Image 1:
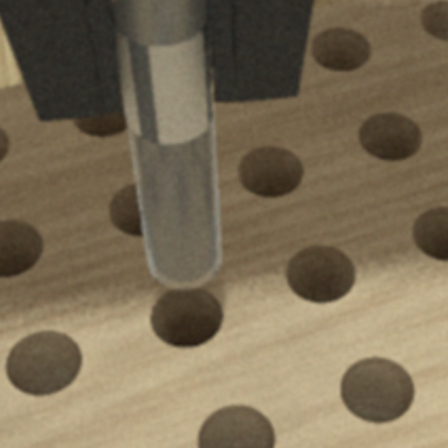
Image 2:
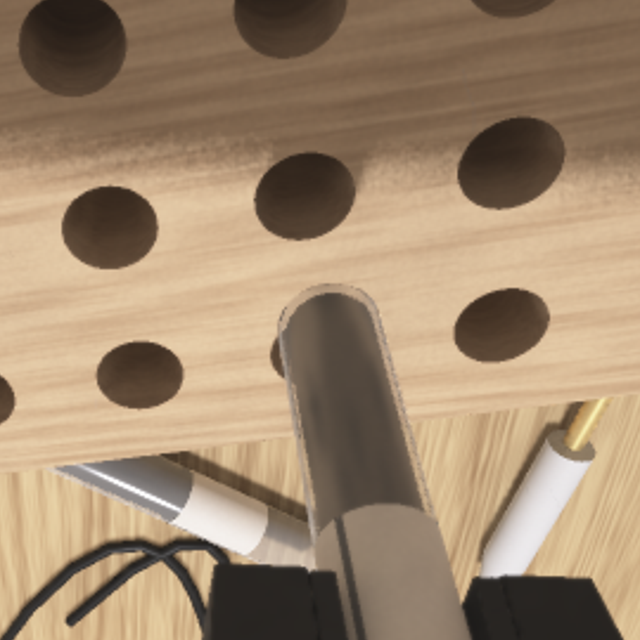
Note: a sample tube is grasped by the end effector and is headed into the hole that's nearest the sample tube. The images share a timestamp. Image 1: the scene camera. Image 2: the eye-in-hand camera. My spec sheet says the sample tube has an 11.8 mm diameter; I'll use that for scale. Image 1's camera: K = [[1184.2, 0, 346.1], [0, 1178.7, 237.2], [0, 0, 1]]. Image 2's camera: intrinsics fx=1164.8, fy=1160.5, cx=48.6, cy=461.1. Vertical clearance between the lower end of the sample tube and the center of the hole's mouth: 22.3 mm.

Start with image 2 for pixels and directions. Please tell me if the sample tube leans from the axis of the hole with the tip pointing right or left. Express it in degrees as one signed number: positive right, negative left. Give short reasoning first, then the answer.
Tip at [327, 320]
30 mm back along its center line: [366, 499]
If it were straight, that would be at [366, 499]
The difference has a component of 0.0 px right
At about 10.43 px/mm, that's 0.0 / 10.43 = 0.0 mm
Its tail end leans asin(0.0 / 30) = 0° that way
=> 0

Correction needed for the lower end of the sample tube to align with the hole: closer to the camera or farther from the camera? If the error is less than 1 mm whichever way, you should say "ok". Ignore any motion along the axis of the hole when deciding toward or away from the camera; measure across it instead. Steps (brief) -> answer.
Image 2: tip at [327, 320], hole at [304, 197]
Image 1: tip at [185, 261], hole at [186, 316]
Let g be the gap along the axis, d the offset away from image 2's camera, and s the offset to the right in image 2
s ≈ -0.6 mm
In image 2 it looks 14.5 mm out along the axis: 0.52 g + 0.85 d = 14.5
In image 1 it looks 8.9 mm out along the axis: 0.52 g - 0.8 d + 0.3 s = 8.9
Solving: g = 22.5 mm, d = 3.3 mm
=> closer
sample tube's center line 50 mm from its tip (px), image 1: [162, 40]
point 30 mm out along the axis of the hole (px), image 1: [176, 217]
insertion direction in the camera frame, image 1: [-0.06, 0.58, 0.81]
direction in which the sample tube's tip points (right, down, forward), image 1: [-0.06, 0.58, 0.81]
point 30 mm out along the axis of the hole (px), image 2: [336, 336]
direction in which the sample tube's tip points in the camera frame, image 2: [0.04, -0.68, 0.73]
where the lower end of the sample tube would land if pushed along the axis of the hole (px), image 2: [304, 220]
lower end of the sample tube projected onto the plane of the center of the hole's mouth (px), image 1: [192, 332]
